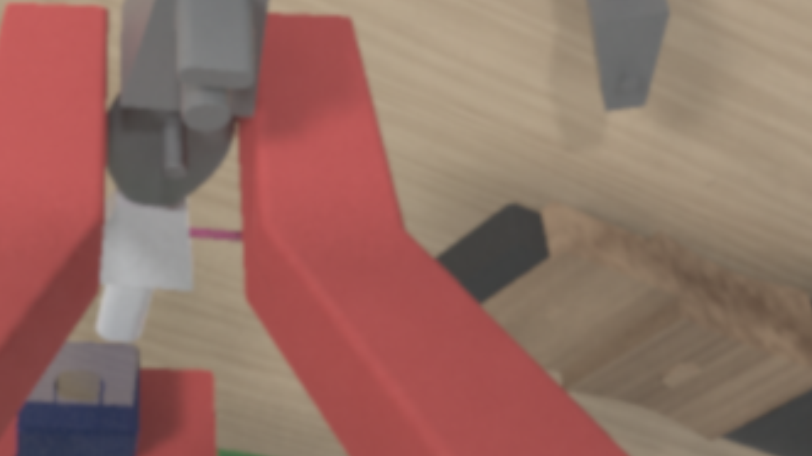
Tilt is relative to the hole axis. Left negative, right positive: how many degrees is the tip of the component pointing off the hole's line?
-4.2°
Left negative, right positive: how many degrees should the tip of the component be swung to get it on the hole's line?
4.2°
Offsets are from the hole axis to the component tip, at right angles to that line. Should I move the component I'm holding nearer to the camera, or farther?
I should move it nearer.
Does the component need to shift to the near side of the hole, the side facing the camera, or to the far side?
near
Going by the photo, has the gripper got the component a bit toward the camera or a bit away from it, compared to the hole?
A bit away from the camera, 1.9 mm.
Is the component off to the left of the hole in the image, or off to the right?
It's off to the right.
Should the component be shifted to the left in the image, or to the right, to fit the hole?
It should be shifted to the left.
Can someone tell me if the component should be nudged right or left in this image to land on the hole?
It should be nudged left.
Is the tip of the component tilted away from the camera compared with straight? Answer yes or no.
yes
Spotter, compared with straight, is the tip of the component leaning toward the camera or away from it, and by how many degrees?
Away from the camera, 1.6°
